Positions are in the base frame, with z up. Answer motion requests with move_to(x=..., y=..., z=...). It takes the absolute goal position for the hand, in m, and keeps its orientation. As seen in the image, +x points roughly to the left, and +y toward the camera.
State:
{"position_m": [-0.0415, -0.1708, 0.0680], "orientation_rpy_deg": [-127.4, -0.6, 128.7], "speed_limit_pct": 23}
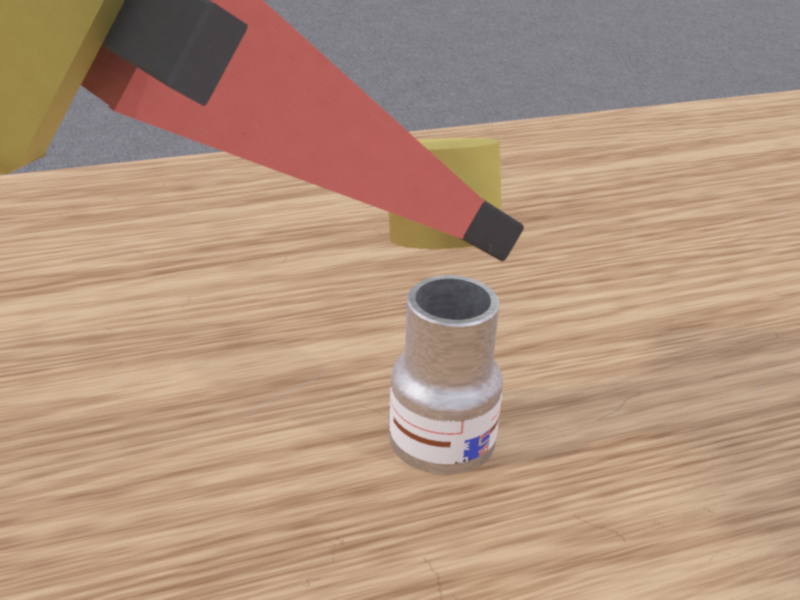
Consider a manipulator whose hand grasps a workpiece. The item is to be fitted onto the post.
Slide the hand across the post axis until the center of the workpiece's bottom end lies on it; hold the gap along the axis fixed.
move_to(x=-0.0440, y=-0.1653, z=0.0680)
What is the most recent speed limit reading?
23%
